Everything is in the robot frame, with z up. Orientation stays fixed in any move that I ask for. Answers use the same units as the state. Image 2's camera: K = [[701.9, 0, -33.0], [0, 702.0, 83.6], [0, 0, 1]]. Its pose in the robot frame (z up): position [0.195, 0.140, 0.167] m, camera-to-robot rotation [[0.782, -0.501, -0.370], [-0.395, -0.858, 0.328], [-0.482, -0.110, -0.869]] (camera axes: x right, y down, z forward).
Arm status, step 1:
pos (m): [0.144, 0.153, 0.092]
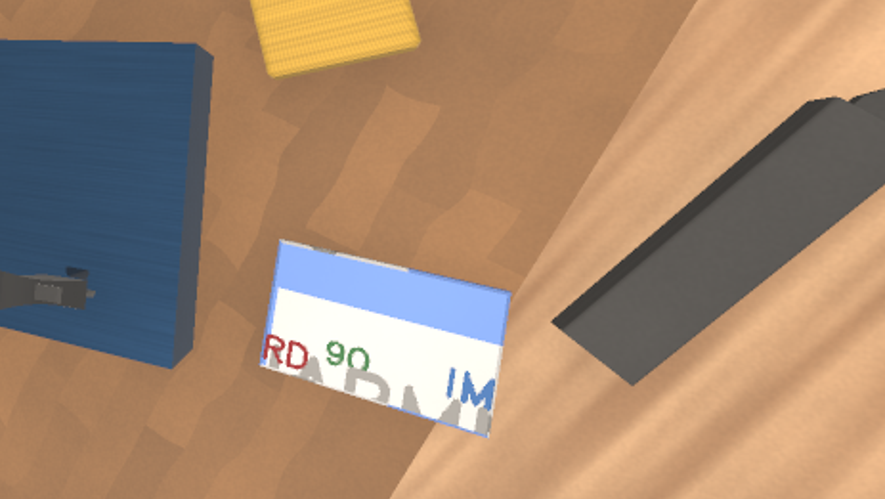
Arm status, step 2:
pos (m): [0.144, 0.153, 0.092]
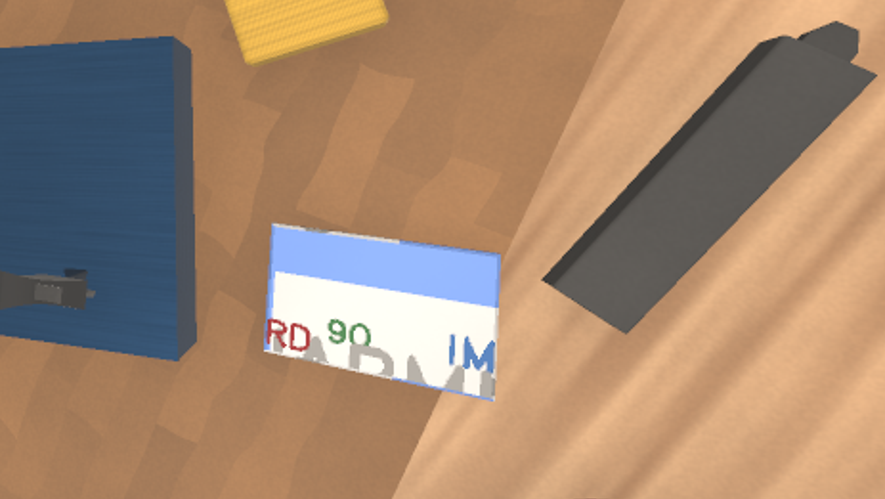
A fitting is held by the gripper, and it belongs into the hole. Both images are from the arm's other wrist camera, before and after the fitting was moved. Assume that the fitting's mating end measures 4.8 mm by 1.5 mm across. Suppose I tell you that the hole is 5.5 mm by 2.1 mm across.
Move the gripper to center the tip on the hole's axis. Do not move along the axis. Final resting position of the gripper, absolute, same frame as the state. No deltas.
[0.143, 0.157, 0.092]
